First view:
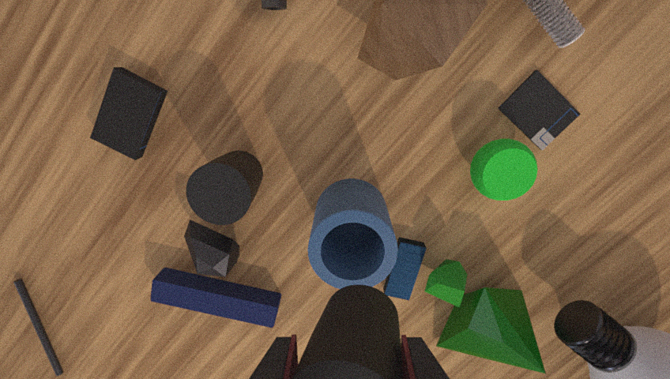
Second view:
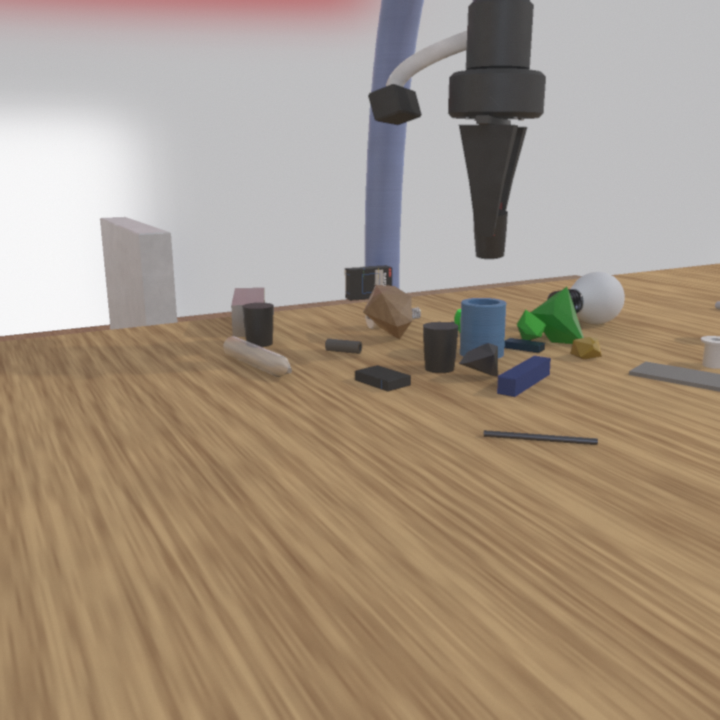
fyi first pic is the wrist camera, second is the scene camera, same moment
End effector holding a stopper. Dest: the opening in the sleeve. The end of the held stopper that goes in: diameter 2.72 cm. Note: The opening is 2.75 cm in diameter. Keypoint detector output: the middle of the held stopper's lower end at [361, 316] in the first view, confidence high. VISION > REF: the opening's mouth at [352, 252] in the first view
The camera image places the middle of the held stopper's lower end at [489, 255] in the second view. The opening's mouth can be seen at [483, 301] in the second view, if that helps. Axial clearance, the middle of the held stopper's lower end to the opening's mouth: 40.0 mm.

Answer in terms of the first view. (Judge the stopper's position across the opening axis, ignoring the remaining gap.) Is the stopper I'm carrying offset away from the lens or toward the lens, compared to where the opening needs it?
It's offset away from the lens.

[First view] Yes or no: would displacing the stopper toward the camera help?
Yes

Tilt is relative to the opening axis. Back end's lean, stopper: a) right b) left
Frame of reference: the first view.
b

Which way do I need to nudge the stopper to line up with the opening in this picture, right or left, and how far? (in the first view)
Left, 2.2 mm

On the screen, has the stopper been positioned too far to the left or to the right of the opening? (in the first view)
It has been positioned too far to the right.

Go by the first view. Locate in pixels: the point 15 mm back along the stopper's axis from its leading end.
[355, 347]

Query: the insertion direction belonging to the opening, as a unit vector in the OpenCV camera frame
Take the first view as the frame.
[0.03, -0.30, 0.95]

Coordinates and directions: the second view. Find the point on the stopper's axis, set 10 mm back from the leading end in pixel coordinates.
[490, 243]

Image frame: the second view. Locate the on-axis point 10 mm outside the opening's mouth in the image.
[484, 290]

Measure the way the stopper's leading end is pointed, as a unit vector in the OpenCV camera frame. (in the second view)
[0.06, 0.91, 0.41]

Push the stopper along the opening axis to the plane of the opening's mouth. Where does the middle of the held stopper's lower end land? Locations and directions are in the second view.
[488, 301]

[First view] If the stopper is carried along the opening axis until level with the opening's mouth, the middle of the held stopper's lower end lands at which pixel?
[358, 258]
